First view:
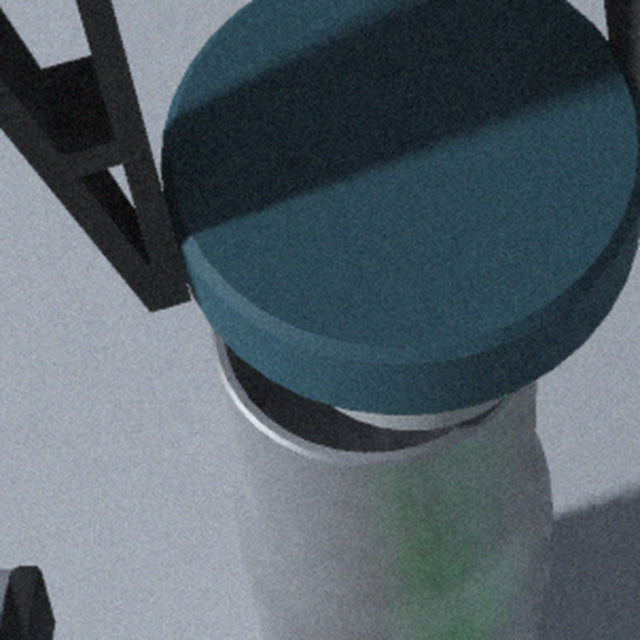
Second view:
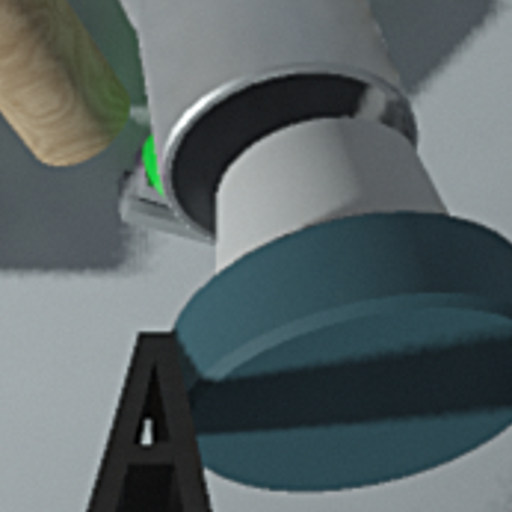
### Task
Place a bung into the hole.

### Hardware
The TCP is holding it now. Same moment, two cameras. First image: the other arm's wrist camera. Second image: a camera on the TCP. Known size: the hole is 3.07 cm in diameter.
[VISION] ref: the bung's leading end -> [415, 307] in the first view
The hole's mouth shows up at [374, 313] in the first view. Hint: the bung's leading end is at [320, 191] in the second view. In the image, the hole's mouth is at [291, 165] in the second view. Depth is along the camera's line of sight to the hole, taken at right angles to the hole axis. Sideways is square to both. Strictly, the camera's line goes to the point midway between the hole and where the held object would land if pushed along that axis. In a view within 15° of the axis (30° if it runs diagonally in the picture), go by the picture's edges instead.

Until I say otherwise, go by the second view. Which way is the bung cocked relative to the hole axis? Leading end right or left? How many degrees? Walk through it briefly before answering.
Leading end at [320, 191]
30 mm back along its center line: [368, 403]
If it were straight, that would be at [372, 398]
The difference has a component of 5.2 px left
At about 9.17 px/mm, that's 5.2 / 9.17 = 0.6 mm
Its tail end leans asin(0.6 / 30) = 1° that way, so its leading end points right
Answer: Right, 1°

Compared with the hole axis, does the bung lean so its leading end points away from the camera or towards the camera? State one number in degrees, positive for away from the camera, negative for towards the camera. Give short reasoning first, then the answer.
If it were straight, the bung would be seen about 50° from end-on
It's seen about 52° from end-on
Its tail end leans 52 - 50 = 2° away from the camera, so its leading end points towards the camera
Answer: -2

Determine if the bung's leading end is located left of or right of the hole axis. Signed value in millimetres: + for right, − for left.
2.6

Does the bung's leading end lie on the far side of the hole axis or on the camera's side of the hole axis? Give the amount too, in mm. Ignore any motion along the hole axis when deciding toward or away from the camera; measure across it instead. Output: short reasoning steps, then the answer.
The second view: leading end at [320, 191], hole at [291, 165]
The first view: leading end at [415, 307], hole at [374, 313]
Let g be the gap along the axis, d the offset away from the second view's camera, and s the offset to the right in the second view
s ≈ 2.6 mm
In the second view it looks 4.1 mm out along the axis: 0.74 g + 0.67 d - 0.01 s = 4.1
In the first view it looks 0.1 mm out along the axis: 0.5 g - 0.72 d + 0.48 s = 0.1
Solving: g = 2.5 mm, d = 3.4 mm
Answer: Far side, 3.4 mm
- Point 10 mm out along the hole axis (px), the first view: [369, 261]
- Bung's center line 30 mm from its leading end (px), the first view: [404, 144]
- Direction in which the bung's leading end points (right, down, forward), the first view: [0.02, 0.59, 0.81]
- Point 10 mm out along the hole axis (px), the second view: [307, 226]
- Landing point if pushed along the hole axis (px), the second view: [316, 177]
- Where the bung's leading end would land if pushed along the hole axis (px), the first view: [415, 320]

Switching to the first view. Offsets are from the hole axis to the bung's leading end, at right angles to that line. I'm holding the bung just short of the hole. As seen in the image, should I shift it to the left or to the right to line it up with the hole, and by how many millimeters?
To the left, 4.1 mm

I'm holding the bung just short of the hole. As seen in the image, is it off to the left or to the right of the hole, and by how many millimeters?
To the right, 4.1 mm
